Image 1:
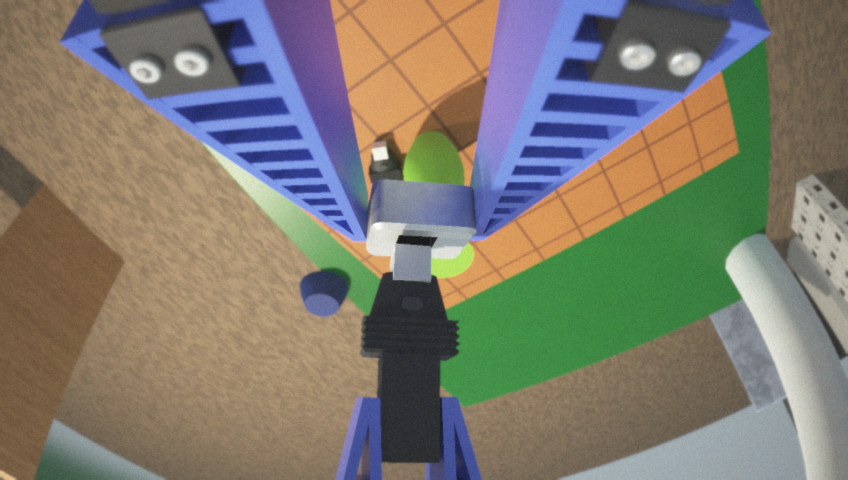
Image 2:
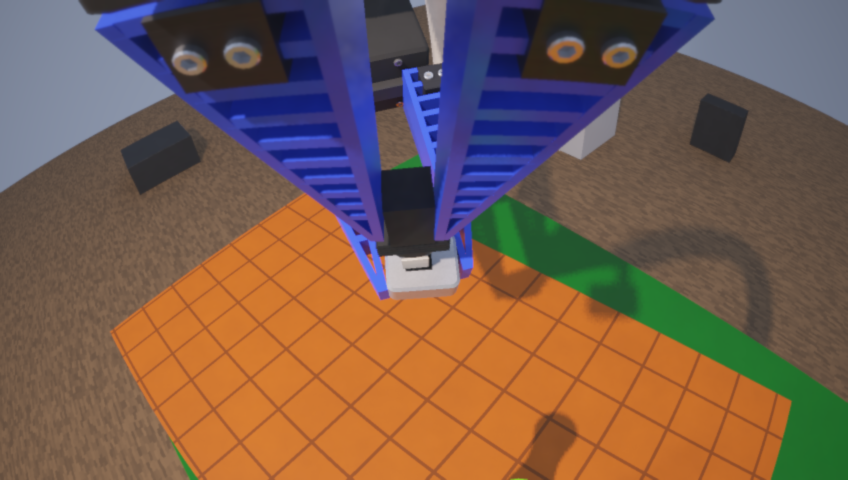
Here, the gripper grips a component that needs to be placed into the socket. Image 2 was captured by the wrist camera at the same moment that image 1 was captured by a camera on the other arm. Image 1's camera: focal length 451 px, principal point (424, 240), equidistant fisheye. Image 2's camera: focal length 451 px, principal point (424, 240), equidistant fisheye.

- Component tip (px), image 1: (410, 250)
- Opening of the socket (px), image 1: (415, 243)
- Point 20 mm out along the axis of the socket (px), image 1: (416, 303)
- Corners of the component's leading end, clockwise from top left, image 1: (395, 243), (430, 246), (424, 257), (391, 255)
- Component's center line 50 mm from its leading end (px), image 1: (406, 409)
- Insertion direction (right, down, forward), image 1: [-0.02, -0.93, 0.37]
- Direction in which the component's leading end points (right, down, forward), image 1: [0.01, -0.93, 0.37]
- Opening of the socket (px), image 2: (418, 257)
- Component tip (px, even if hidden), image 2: (414, 256)
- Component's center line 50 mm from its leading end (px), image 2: (409, 208)
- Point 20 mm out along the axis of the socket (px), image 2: (418, 241)
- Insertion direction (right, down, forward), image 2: [-0.02, 0.37, 0.93]
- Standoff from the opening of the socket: 0.003 m
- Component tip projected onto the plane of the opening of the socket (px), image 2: (414, 258)
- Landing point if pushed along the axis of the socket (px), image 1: (410, 243)
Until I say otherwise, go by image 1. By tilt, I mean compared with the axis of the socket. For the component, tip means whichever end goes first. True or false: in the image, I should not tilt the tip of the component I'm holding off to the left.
False
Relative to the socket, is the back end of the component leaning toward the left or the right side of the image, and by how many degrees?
Toward the left side, 2 degrees
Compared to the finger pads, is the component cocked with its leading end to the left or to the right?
Right
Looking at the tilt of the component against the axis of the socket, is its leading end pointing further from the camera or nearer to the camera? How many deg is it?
0°
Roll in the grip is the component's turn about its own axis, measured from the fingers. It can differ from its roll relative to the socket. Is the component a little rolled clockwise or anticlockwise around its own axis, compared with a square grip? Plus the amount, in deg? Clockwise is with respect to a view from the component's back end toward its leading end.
Anticlockwise, 4°
